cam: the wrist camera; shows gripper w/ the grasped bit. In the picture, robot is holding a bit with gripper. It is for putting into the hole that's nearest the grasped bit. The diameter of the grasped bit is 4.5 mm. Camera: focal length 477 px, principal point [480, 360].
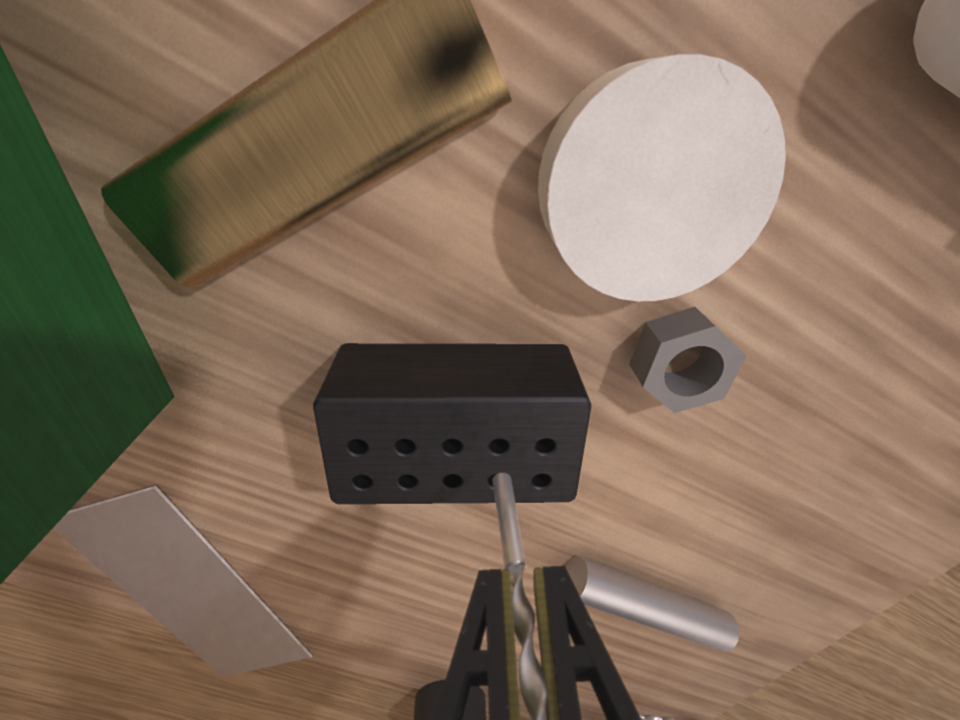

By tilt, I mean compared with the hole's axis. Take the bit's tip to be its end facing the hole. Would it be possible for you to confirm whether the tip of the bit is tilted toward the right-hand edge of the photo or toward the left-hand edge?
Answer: It is tilted toward the left-hand edge.

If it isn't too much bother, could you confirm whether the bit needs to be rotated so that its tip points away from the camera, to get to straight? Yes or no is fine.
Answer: Yes

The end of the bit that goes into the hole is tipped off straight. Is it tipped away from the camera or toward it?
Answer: toward

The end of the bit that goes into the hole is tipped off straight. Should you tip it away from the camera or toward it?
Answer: away
